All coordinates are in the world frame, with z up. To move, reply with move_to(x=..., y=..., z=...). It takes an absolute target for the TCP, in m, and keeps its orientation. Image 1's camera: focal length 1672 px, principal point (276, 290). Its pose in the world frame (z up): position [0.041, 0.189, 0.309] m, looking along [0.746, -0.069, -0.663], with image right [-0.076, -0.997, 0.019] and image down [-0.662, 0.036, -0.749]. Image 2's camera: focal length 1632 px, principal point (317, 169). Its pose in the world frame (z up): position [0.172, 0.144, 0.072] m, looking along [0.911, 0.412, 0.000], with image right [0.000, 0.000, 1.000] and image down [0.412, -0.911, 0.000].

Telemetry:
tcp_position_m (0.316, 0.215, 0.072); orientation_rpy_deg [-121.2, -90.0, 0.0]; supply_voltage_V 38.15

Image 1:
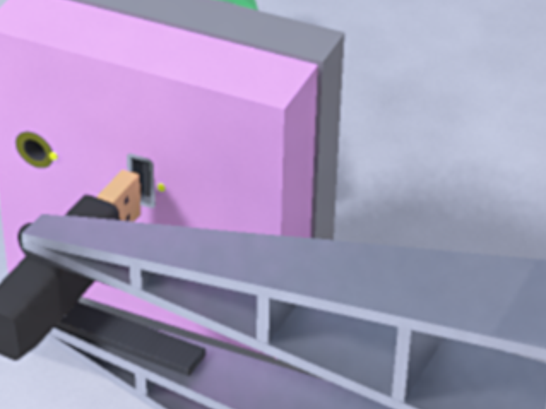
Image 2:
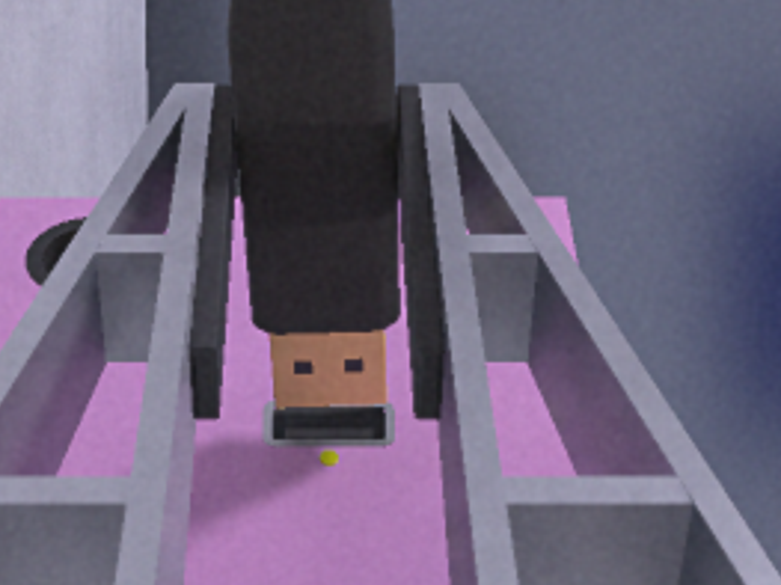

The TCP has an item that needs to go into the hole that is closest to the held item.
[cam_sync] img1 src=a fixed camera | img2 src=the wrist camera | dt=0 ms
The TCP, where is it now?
(0.316, 0.215, 0.072)

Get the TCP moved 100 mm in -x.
move_to(x=0.216, y=0.215, z=0.072)
